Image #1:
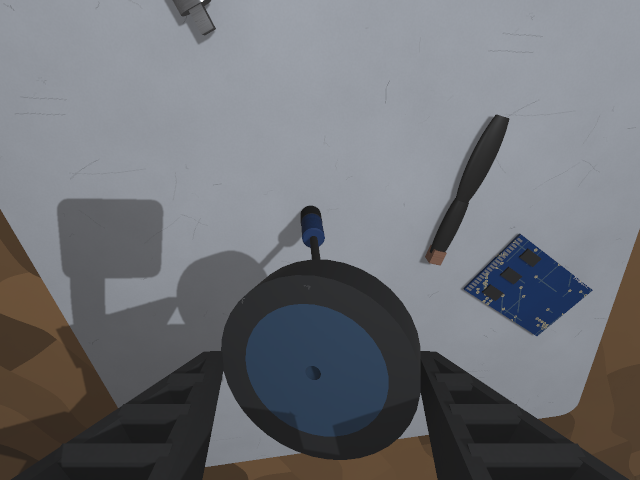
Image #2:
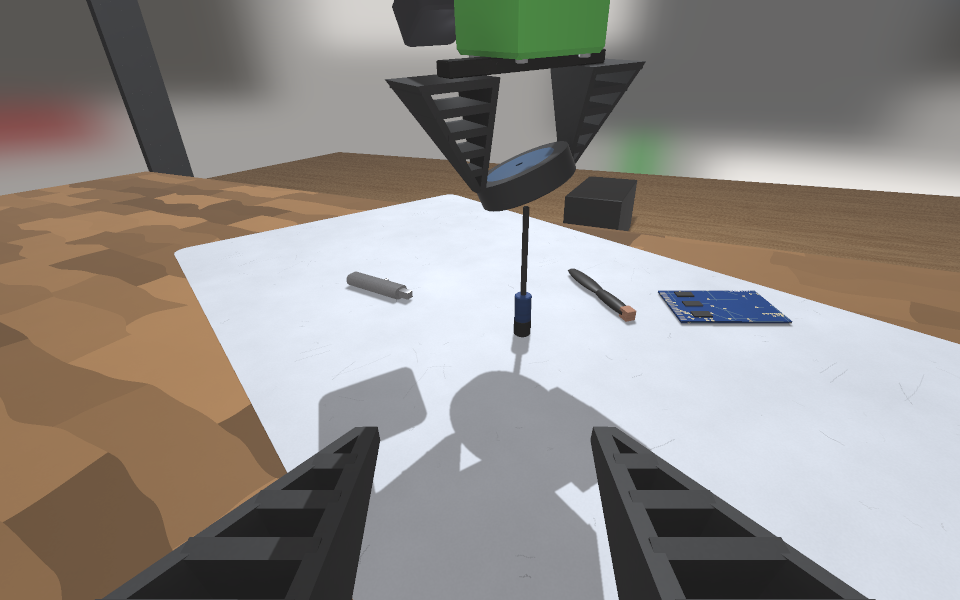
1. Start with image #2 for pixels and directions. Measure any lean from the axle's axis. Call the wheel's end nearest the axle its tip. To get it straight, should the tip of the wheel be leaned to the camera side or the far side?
Lean it 3° to the camera side.
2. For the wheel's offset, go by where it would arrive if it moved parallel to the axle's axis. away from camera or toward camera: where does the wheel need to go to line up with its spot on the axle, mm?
away from camera, 1.1 mm
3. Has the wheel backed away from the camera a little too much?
No
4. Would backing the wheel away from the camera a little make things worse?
No
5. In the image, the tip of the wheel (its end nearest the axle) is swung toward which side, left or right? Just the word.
right
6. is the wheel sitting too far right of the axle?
yes
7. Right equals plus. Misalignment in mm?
0.9 mm
